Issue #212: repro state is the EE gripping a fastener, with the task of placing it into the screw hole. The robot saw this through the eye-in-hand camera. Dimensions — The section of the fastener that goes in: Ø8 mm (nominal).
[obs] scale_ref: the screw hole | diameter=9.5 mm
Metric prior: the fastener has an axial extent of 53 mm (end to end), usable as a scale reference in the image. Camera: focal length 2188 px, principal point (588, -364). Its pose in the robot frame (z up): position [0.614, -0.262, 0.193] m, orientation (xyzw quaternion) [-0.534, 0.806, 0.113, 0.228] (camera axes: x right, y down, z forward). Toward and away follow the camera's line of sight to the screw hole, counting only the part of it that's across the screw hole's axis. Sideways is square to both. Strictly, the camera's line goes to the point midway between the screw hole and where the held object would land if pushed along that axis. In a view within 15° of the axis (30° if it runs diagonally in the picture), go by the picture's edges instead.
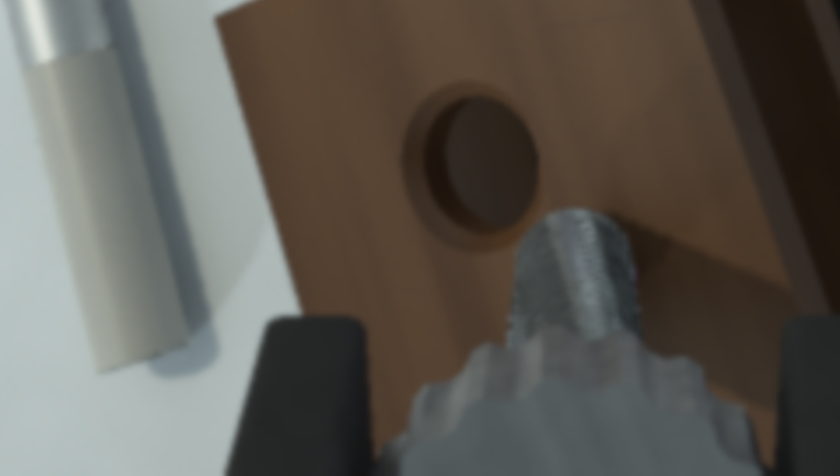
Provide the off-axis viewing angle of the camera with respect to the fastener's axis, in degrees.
15

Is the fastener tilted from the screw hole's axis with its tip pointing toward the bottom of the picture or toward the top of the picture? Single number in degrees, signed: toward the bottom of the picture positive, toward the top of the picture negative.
-13

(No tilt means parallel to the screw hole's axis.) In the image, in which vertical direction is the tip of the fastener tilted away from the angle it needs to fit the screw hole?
Up

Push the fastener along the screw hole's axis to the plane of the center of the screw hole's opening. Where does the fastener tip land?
(589, 261)

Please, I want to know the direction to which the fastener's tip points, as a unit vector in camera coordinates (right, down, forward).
[-0.01, 0.02, 1.00]

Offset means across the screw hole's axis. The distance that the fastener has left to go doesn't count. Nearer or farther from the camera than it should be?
nearer

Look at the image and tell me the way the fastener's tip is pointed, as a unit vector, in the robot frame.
[0.23, 0.44, -0.87]

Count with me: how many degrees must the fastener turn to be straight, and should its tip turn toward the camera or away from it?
27 degrees, toward the camera.

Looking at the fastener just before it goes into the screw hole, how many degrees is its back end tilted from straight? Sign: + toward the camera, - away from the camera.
+27°

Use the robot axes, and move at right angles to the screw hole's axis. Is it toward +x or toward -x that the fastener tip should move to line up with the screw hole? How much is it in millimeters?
8.4 mm +x

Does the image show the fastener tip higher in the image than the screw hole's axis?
No

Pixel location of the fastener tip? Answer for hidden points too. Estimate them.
(574, 266)

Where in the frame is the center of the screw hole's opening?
(472, 167)

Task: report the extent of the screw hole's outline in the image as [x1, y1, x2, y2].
[414, 97, 531, 237]

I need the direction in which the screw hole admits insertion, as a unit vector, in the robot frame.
[0.00, 0.00, -1.00]

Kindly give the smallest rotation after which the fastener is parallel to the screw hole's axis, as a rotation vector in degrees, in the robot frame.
[-26, 14, 0]

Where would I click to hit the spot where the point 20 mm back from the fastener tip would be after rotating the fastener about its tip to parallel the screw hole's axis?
(403, 332)
